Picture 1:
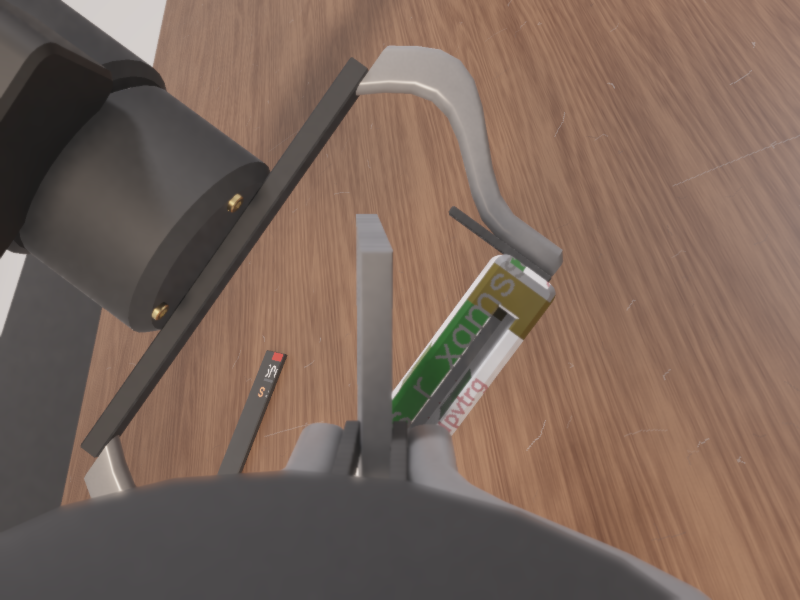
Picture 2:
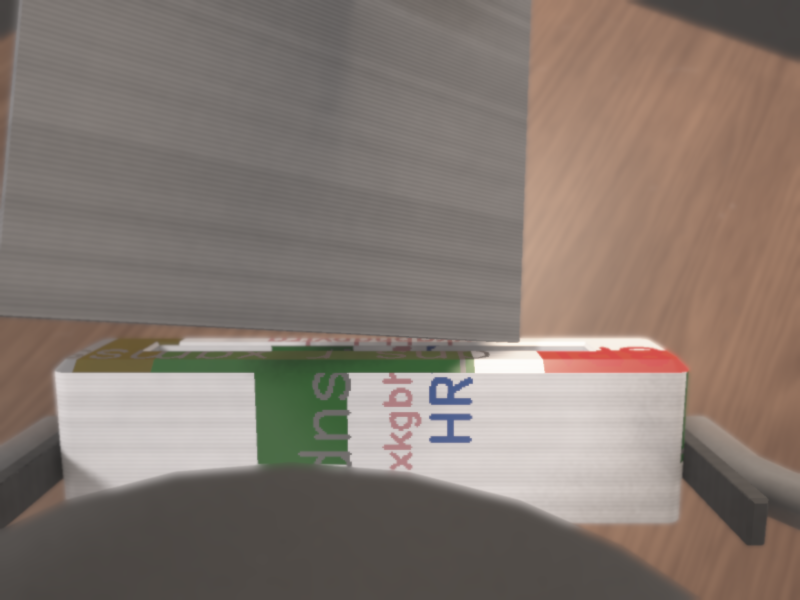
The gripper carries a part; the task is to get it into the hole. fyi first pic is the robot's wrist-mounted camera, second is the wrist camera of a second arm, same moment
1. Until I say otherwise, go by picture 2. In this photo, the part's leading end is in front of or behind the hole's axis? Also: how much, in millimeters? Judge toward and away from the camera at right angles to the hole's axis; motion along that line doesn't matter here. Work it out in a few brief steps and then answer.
Picture 2: leading end at (312, 333), hole at (370, 346)
Picture 1: leading end at (366, 357), hole at (424, 423)
Let g be the gap along the axis, d the offset away from picture 2's camera, and s the offset to the right in picture 2
s ≈ -8.1 mm
In picture 2 it looks 1.7 mm out along the axis: 0.97 g + 0.23 d + 0.01 s = 1.7
In picture 1 it looks -16.2 mm across the axis (right is positive): 0.93 d - 0.36 s = -16.2
Solving: g = 6.7 mm, d = -20.6 mm
Answer: In front, 20.6 mm
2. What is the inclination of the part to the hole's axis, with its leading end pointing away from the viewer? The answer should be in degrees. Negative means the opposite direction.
-13
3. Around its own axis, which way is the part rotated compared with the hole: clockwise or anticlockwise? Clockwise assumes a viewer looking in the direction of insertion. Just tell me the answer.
Anticlockwise
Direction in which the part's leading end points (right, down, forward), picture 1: [-0.08, -0.22, 0.97]
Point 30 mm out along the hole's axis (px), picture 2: (368, 154)
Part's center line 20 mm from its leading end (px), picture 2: (321, 177)
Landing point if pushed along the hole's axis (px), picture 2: (313, 384)
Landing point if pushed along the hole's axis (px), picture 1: (370, 354)
